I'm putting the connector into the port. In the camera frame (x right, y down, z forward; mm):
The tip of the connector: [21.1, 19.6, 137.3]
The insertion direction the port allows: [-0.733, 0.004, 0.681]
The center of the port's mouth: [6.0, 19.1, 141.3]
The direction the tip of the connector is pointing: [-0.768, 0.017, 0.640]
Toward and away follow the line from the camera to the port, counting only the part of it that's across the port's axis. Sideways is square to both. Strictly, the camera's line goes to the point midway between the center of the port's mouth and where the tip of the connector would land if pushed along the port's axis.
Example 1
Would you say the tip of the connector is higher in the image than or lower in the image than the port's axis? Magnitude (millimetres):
0.7 mm higher

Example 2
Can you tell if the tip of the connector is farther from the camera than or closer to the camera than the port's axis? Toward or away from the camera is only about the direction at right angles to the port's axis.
Farther

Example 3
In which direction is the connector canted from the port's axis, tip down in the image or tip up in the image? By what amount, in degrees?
1.3° down
